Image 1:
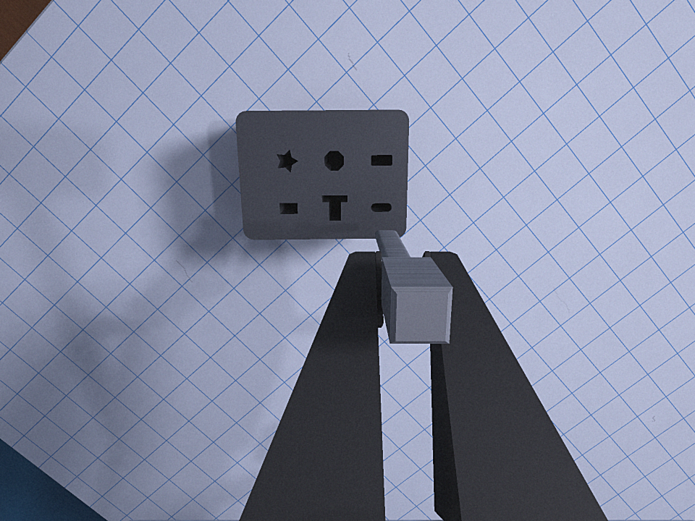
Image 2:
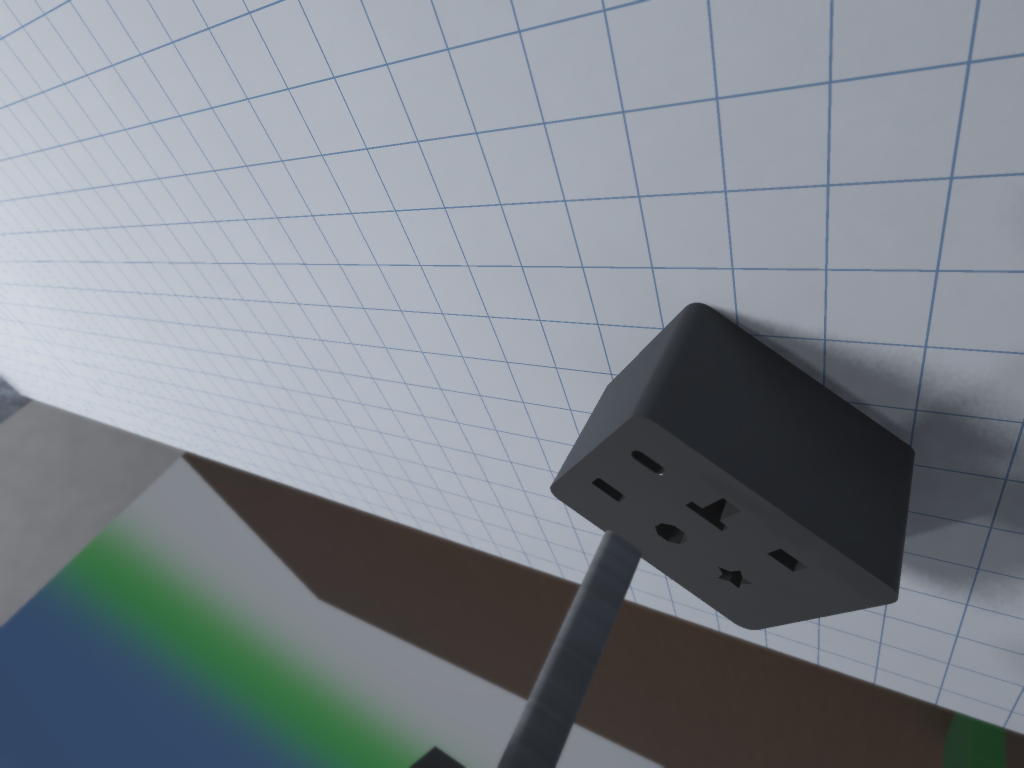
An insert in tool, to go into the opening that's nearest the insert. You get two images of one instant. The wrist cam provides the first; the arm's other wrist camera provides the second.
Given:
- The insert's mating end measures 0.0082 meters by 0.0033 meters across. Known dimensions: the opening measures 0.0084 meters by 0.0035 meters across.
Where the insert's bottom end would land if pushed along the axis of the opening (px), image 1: (380, 222)
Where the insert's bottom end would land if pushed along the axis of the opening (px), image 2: (663, 452)
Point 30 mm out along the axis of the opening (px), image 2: (595, 577)

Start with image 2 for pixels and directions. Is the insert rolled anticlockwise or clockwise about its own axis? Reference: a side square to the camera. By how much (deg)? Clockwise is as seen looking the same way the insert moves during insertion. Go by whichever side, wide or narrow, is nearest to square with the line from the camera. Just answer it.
20° clockwise
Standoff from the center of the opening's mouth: 23.7 mm
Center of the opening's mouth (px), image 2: (648, 462)
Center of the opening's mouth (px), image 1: (381, 207)
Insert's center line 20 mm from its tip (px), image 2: (582, 638)

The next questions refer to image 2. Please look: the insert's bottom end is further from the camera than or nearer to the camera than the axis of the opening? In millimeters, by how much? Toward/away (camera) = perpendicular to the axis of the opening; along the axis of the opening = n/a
6.0 mm nearer

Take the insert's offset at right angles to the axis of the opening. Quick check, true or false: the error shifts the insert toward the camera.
True
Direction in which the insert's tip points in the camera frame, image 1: [0.00, -0.25, 0.97]
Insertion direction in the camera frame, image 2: [0.48, -0.67, 0.57]
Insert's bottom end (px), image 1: (386, 234)
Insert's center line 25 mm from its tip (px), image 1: (392, 250)
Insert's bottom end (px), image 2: (623, 543)
